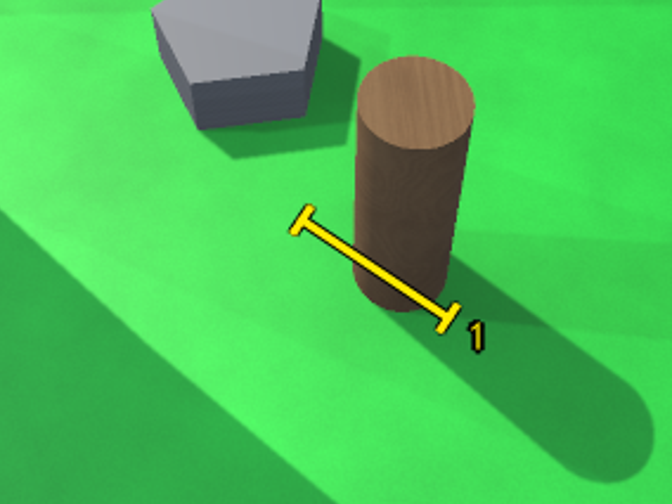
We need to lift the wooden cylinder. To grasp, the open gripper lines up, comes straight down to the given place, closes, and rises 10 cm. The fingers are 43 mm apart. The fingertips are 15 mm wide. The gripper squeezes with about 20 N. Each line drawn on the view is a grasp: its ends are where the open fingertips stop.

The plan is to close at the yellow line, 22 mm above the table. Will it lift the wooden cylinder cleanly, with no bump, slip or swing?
Yes
